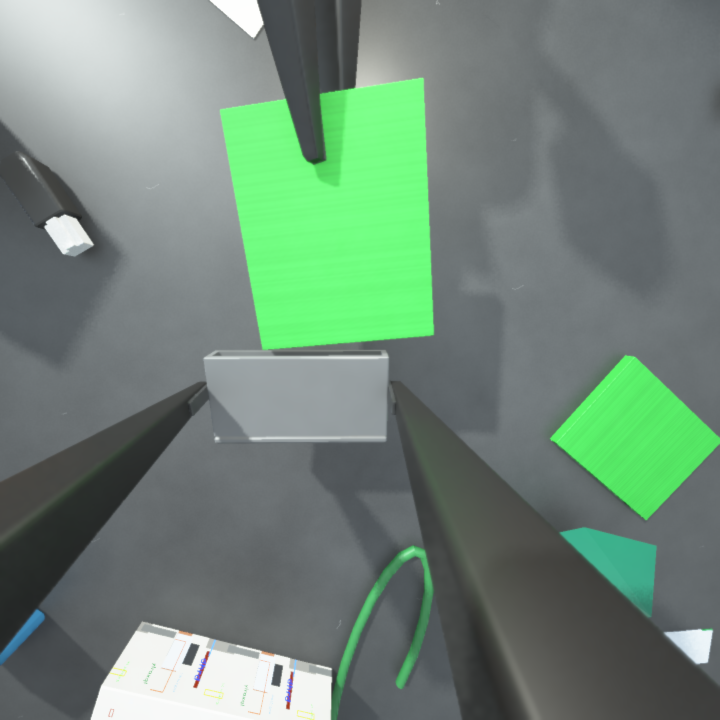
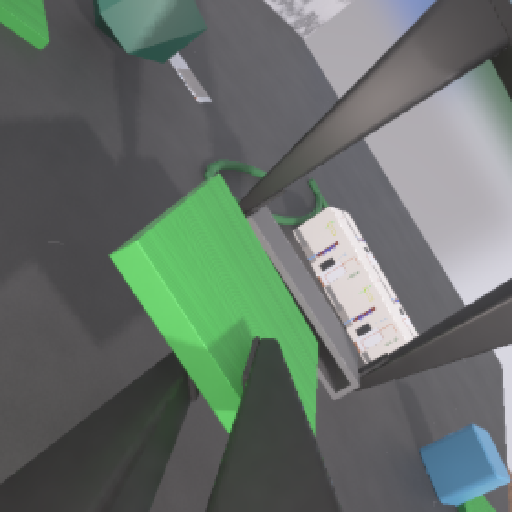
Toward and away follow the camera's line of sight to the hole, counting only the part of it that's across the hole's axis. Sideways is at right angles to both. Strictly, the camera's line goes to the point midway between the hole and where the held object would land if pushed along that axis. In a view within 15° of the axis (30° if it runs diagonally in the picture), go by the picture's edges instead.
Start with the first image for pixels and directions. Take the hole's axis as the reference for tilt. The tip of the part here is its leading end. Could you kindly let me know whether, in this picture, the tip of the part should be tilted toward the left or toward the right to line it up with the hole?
The tip should be tilted toward the left.

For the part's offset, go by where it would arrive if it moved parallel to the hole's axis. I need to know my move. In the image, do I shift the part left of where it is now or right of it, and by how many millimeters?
Left of it, 19 mm

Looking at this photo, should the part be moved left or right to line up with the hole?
It should be moved left.

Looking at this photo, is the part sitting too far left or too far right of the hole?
It's sitting too far right.

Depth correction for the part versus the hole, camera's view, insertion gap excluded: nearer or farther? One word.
farther

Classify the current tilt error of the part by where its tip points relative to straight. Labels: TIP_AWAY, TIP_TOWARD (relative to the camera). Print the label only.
TIP_TOWARD
